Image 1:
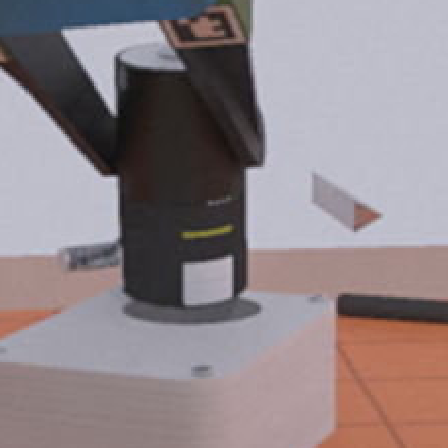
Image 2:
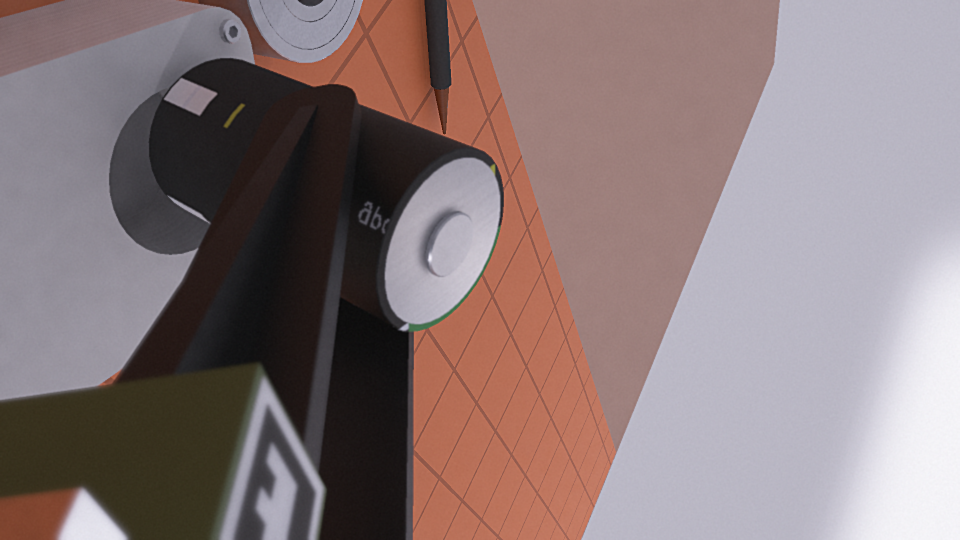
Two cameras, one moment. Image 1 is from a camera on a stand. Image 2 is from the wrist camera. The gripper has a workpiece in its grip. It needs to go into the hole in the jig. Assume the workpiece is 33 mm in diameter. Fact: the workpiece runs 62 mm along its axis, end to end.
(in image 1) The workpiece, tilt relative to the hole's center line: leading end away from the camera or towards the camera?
Away
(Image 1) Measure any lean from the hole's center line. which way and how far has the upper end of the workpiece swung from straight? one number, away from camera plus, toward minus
-9°
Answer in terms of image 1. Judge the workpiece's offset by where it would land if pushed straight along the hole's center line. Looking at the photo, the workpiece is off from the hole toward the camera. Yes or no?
No
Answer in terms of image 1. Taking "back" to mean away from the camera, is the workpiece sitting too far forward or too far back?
too far back
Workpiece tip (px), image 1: [184, 285]
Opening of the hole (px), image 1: [191, 308]
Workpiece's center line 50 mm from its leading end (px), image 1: [180, 98]
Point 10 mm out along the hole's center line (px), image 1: [191, 269]
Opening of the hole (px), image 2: [185, 171]
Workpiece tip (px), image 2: [221, 137]
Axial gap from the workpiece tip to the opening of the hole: 4 mm
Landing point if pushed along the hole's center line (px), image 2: [207, 134]
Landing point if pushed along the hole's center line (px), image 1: [184, 300]
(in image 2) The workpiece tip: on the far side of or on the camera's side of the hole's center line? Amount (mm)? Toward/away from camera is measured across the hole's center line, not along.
Far side, 3 mm
